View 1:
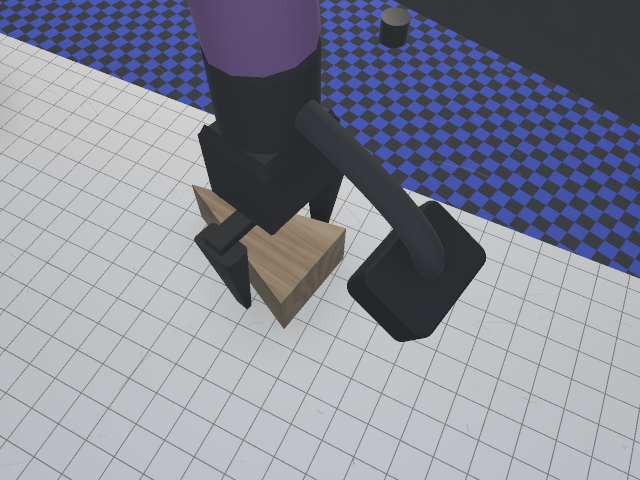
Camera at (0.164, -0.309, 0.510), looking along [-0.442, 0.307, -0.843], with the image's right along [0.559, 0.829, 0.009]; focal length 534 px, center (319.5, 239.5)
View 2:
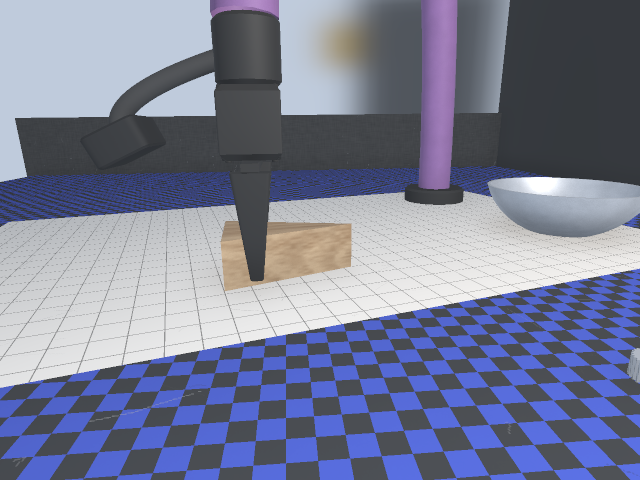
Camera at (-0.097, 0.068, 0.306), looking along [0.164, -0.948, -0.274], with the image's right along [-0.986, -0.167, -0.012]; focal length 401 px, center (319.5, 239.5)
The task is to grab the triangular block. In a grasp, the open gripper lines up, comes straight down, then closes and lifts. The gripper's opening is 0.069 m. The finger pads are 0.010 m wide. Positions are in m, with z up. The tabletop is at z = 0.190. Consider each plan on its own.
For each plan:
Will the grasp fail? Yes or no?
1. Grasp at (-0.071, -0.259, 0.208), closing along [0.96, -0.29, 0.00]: Yes
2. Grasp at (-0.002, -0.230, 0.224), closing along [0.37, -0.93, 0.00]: No
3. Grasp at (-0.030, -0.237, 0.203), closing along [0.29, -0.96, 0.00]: No
